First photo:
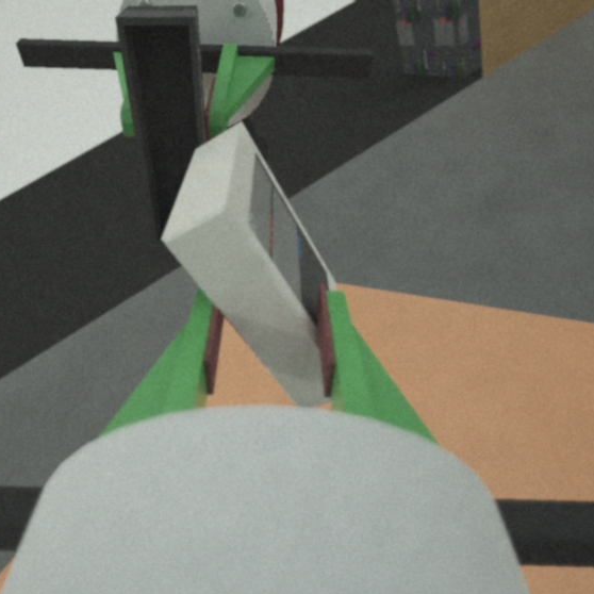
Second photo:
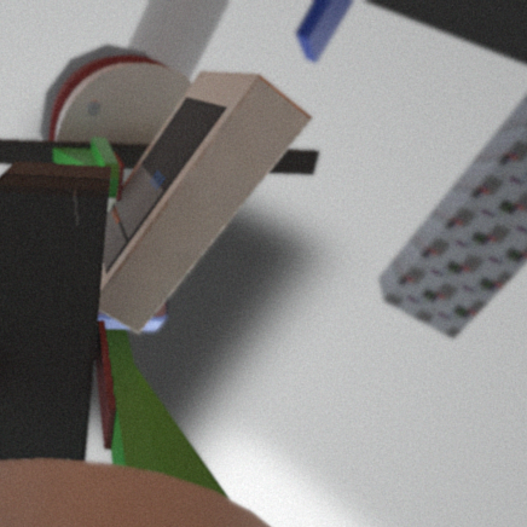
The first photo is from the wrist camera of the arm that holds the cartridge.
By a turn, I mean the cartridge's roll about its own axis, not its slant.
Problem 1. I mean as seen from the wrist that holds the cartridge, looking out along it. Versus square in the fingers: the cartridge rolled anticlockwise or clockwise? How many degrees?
30.5° anticlockwise
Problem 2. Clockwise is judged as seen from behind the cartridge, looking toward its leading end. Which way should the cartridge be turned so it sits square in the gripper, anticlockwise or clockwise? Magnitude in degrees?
30.5° clockwise
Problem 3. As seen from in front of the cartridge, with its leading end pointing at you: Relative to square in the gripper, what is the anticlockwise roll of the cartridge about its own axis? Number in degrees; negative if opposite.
-30.5
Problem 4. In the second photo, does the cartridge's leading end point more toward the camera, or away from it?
toward
